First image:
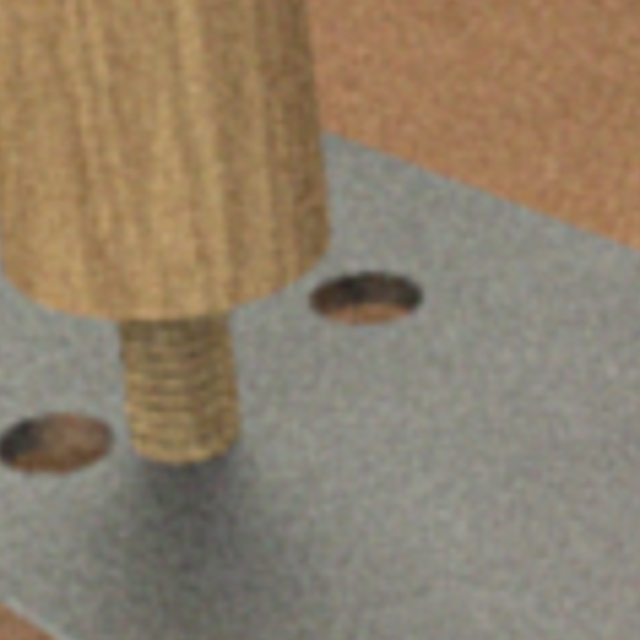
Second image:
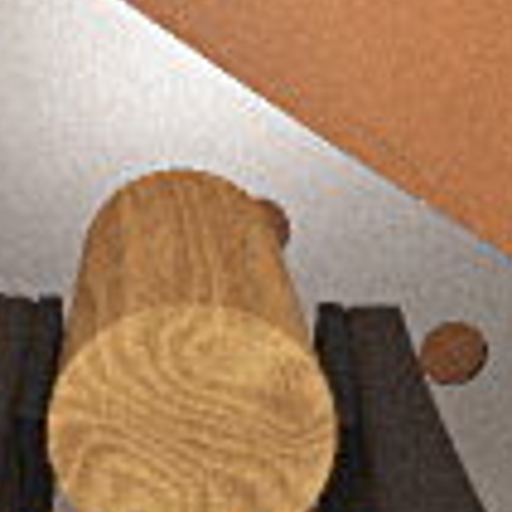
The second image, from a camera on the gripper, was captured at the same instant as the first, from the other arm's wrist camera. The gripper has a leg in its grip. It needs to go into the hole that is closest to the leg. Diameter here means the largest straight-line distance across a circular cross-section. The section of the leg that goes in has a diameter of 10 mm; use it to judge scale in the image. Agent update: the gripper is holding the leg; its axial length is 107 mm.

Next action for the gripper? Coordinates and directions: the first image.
Shift the leg 11.4 mm left and 1.7 mm farther from the camera. Then slide it straight in.

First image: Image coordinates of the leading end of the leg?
x=186, y=436

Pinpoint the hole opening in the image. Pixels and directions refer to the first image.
x=54, y=443

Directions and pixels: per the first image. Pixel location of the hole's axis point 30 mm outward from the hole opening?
x=21, y=129

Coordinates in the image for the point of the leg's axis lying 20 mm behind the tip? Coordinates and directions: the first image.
x=163, y=227

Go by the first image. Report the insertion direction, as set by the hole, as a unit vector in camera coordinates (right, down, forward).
[0.11, 0.91, 0.41]

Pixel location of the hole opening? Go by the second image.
x=255, y=230

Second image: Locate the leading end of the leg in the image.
x=180, y=243

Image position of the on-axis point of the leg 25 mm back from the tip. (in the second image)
x=182, y=270

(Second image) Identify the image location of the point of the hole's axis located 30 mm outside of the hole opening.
x=264, y=262

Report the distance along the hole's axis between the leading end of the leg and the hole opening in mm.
0.5 mm

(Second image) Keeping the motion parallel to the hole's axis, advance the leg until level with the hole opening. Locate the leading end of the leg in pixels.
x=180, y=242

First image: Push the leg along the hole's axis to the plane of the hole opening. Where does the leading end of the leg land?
x=186, y=441
